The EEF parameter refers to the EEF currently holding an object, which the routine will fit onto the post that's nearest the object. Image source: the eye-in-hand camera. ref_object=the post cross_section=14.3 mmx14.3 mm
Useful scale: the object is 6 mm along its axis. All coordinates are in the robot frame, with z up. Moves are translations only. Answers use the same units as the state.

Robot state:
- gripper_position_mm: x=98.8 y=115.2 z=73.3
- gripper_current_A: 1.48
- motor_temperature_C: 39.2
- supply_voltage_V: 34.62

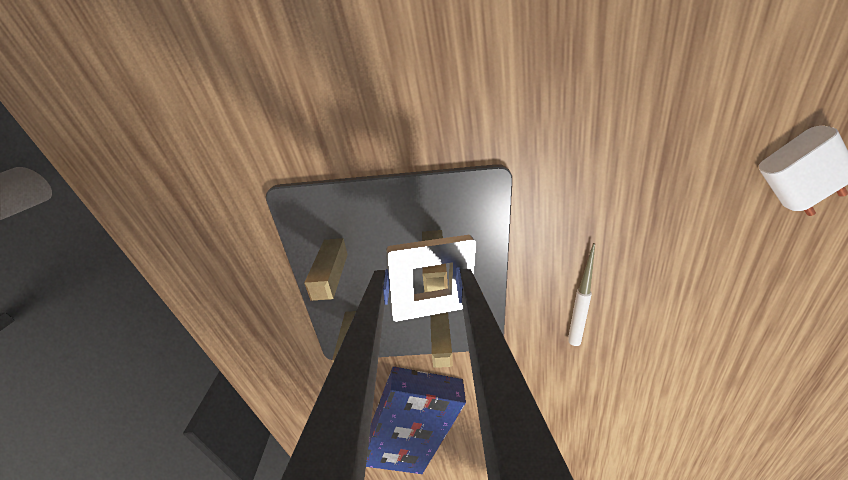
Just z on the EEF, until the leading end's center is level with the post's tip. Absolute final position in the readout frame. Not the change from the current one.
x=98.8 y=115.2 z=62.2
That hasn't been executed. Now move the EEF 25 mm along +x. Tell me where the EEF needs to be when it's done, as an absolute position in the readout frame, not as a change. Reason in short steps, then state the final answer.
Now at x=98.8 y=115.2 z=73.3
Move by x=25.0 y=0.0 z=0.0
x: 98.8 + 25.0 = 123.8
y: 115.2 + 0.0 = 115.2
z: 73.3 + 0.0 = 73.3
Answer: x=123.8 y=115.2 z=73.3
